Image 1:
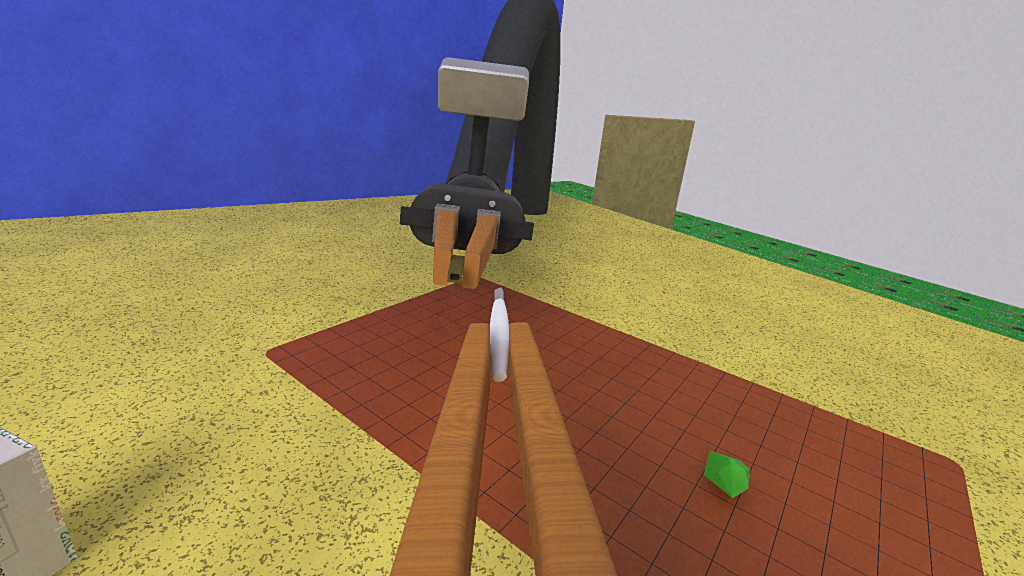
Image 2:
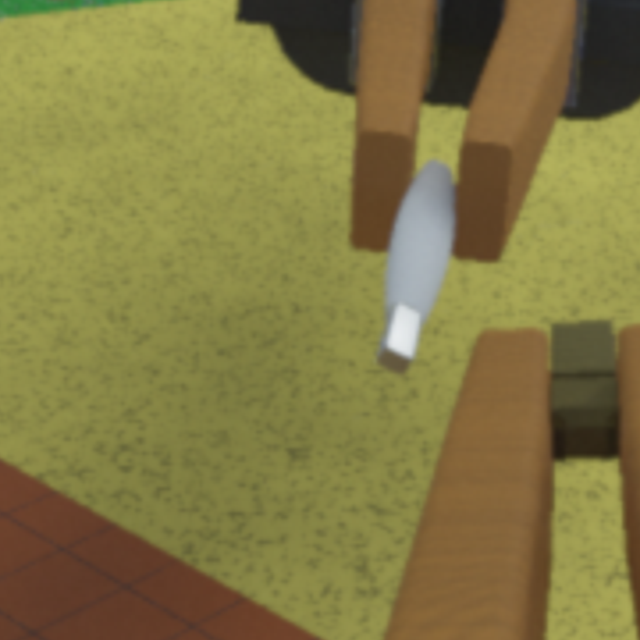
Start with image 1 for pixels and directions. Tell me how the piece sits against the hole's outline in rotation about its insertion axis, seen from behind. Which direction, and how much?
Counterclockwise, 31 degrees
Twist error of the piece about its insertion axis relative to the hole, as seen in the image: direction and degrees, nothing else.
counterclockwise 31°
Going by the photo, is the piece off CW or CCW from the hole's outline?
It's off 31° CCW.
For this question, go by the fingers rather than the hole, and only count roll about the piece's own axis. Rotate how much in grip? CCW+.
-23°
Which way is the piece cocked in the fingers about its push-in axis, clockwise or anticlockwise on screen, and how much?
anticlockwise, 23°
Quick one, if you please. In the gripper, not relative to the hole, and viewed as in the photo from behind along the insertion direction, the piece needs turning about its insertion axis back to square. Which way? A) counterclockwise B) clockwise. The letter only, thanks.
B
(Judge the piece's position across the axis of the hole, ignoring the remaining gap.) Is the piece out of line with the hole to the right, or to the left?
right
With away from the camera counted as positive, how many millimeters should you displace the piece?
-3 mm
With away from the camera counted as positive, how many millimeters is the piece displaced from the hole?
3 mm
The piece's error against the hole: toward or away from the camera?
Away
